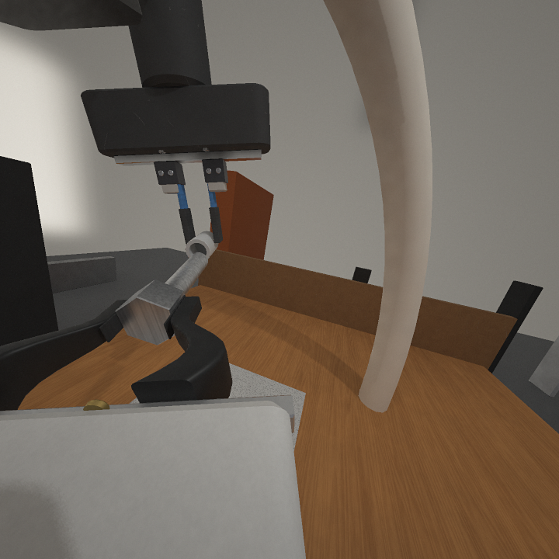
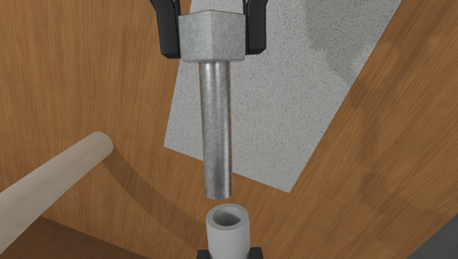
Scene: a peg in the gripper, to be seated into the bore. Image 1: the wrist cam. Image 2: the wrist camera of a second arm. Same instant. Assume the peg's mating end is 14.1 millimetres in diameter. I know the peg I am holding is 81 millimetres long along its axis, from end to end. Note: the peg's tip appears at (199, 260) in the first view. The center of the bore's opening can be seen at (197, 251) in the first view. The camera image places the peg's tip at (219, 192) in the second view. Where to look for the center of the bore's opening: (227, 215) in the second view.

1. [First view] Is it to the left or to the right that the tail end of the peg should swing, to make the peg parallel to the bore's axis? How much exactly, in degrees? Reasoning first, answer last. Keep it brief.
Tip at (199, 260)
50 mm back along its center line: (174, 290)
If it were straight, that would be at (176, 286)
The difference has a component of 2.2 px to the left
At about 1.64 px/mm, that's 2.2 / 1.64 = 1.3 mm
Its tail end leans asin(1.3 / 50) = 1° that way, so its tip points to the right
So: right, 1°

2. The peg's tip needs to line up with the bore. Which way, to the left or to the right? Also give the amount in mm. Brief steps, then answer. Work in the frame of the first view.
Tip at (199, 260), bore at (197, 251)
Gap along the axis ≈ 10.6 mm
Pushed straight in, it lands at (203, 256)
Its miss has a component of 4.5 px to the right
Scale that way ≈ 1.14 px/mm
Offset = 4.5 / 1.14 = 3.9 mm
So: left, 3.9 mm

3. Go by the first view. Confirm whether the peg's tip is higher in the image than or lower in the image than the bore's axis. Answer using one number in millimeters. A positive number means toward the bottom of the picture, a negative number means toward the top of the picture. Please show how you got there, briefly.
Tip at (199, 260), bore at (197, 251)
Gap along the axis ≈ 10.6 mm
Pushed straight in, it lands at (203, 256)
Its miss has a component of 5.2 px toward the bottom of the picture
Scale that way ≈ 1.11 px/mm
Offset = 5.2 / 1.11 = 4.7 mm
So: 4.7

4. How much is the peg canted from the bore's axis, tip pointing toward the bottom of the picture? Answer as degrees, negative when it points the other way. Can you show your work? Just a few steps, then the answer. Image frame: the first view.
Tip at (199, 260)
50 mm back along its center line: (174, 290)
If it were straight, that would be at (176, 286)
The difference has a component of 3.7 px toward the bottom of the picture
At about 1.48 px/mm, that's 3.7 / 1.48 = 2.5 mm
Its tail end leans asin(2.5 / 50) = 3° that way, so its tip points toward the top of the picture
So: -3
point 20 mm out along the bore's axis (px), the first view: (190, 258)
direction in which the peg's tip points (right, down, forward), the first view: [0.00, -0.48, 0.88]
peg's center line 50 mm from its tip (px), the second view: (215, 93)
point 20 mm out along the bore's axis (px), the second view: (225, 180)
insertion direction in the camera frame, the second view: [0.05, 0.96, 0.29]
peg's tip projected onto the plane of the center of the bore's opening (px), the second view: (220, 210)

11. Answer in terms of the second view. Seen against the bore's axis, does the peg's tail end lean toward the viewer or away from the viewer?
away

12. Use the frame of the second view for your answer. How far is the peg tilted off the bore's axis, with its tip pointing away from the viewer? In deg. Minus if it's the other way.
-3
